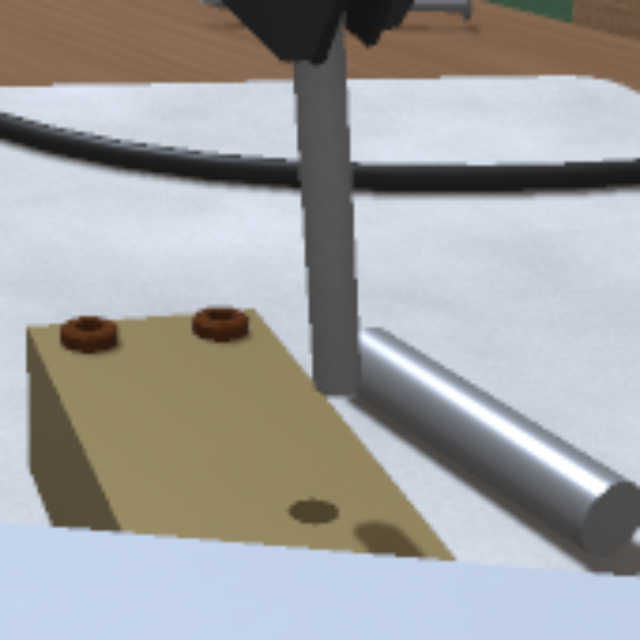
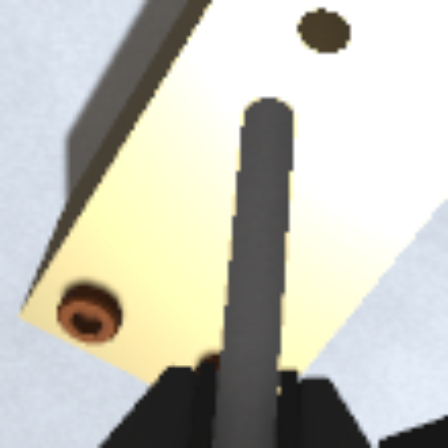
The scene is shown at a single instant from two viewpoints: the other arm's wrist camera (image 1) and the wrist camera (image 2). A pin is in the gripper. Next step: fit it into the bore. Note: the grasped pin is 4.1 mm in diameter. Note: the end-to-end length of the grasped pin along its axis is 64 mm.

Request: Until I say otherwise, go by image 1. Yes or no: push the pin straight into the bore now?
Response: No. Swing the pin's tail end 6.0° right and 7.3° farther from the camera, pivoting on its tip. Shift the pin 1.4 mm left and 1.5 mm closer to the camera. Then slide it straight in.
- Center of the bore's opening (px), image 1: [313, 511]
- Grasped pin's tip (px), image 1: [338, 388]
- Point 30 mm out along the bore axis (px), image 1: [333, 176]
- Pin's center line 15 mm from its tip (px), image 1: [328, 228]
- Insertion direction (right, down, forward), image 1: [-0.08, 0.94, 0.35]
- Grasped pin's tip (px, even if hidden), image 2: [269, 114]
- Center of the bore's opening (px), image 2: [324, 31]
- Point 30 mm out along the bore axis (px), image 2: [240, 286]
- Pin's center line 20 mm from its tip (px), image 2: [255, 293]
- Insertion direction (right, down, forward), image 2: [0.25, -0.72, 0.65]
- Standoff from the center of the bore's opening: 11.0 mm
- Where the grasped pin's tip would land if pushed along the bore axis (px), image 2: [298, 28]
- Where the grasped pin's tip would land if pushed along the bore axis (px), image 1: [330, 504]
